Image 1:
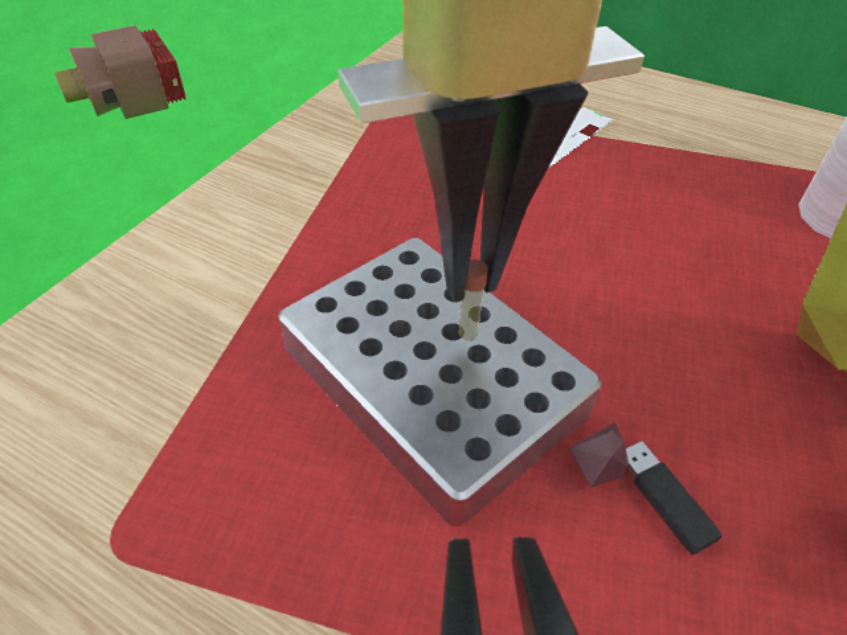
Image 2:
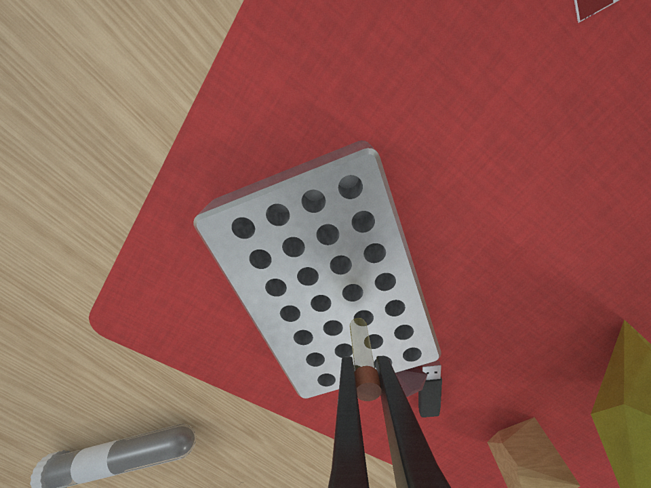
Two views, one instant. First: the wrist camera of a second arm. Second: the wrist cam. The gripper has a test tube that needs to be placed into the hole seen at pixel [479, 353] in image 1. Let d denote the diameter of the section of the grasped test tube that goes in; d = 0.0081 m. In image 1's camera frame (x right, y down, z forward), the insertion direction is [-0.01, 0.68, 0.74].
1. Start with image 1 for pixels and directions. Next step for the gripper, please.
Shift the test tube 6 mm right and 2 mm closer to the camera. Then guide it straight in.

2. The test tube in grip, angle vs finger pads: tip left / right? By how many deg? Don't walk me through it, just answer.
0°
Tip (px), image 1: [468, 334]
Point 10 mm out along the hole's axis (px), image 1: [481, 339]
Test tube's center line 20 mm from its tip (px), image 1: [471, 301]
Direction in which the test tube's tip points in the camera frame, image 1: [-0.01, 0.68, 0.74]
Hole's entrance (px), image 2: [363, 318]
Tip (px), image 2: [357, 324]
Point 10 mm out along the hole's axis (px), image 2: [366, 331]
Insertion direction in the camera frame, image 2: [-0.02, -0.43, 0.90]
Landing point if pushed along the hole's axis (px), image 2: [355, 311]
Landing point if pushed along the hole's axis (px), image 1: [466, 349]

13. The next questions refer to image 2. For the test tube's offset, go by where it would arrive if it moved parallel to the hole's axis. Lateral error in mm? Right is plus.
-3 mm

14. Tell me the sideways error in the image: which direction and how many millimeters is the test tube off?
Left, 3 mm
